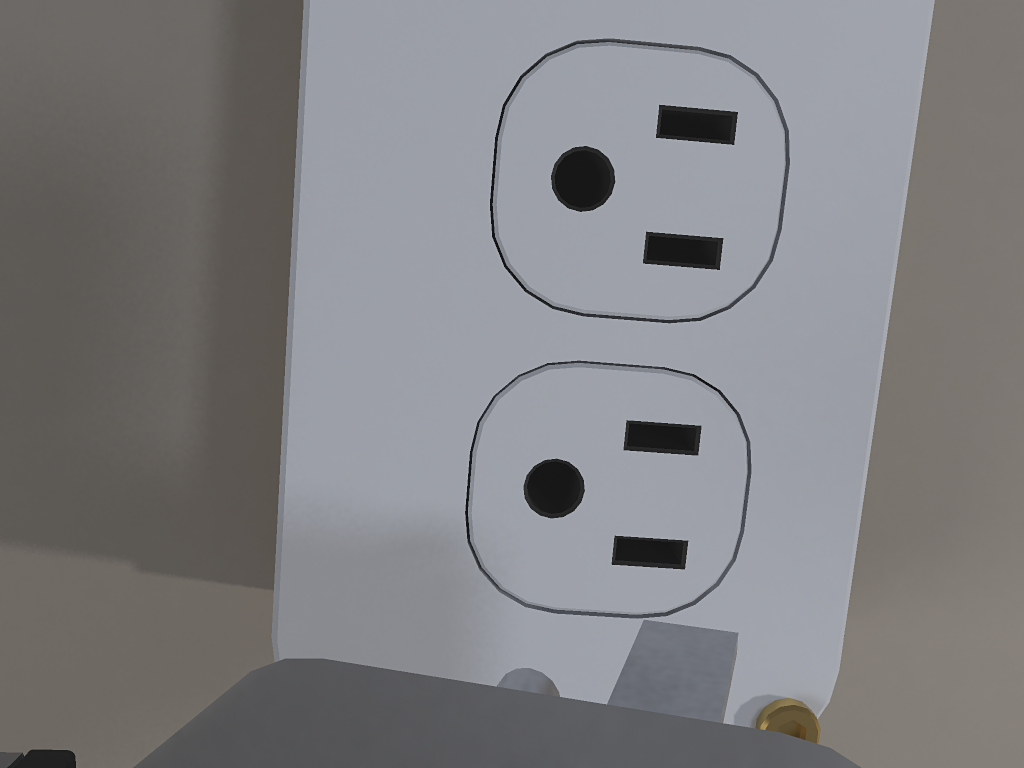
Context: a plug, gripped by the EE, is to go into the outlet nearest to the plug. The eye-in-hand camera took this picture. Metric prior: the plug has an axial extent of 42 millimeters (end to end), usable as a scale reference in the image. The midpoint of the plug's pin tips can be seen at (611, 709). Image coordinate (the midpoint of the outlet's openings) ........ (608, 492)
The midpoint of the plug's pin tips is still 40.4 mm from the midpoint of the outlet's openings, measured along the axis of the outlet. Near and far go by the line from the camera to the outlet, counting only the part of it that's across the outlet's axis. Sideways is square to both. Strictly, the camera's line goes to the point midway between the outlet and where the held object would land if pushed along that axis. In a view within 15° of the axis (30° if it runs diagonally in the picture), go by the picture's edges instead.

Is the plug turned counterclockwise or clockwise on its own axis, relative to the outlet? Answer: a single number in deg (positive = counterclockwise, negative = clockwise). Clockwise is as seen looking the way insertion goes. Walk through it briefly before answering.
Across its leading end, its midline runs from (499, 691) to (730, 729)
Matched to the outlet, that would run from (499, 685) to (730, 735)
So it's rolled about 3° counterclockwise
=> 3
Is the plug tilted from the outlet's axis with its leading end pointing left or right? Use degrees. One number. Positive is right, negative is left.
18
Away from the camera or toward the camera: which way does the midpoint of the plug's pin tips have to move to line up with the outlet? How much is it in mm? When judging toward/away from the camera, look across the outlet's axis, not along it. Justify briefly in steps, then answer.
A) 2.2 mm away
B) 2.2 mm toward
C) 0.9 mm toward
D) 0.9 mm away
Leading end at (611, 709), outlet at (608, 492)
Gap along the axis ≈ 40.4 mm
Pushed straight in, it lands at (558, 533)
Its miss has a component of 19.6 px away from the camera
Scale that way ≈ 8.99 px/mm
Offset = 19.6 / 8.99 = 2.2 mm
=> B
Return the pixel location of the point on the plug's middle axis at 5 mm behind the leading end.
(596, 744)
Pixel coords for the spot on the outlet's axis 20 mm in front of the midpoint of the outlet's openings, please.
(639, 552)
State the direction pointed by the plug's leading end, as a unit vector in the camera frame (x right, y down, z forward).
[0.28, -0.16, 0.95]
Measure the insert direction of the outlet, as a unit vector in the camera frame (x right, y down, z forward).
[-0.05, -0.17, 0.99]
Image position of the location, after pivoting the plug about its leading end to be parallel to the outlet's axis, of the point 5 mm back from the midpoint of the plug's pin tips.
(622, 745)
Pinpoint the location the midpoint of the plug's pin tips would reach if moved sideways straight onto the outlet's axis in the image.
(688, 648)
